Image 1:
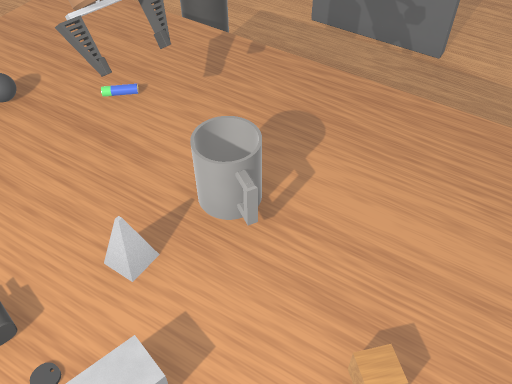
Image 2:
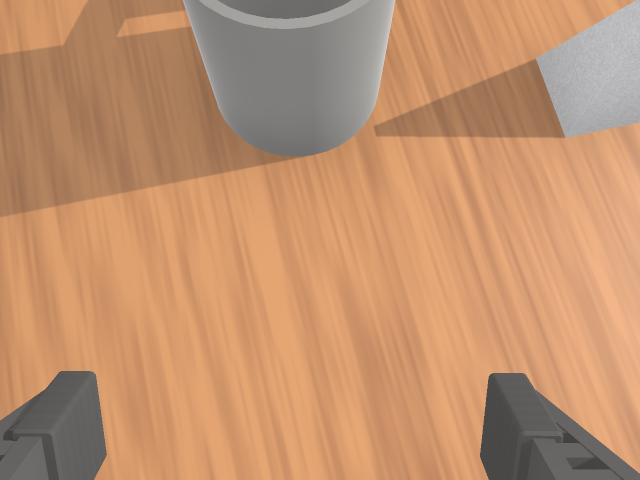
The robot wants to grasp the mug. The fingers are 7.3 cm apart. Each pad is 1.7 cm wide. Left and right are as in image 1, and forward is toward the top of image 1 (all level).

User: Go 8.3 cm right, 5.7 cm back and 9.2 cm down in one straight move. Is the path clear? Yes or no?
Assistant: Yes
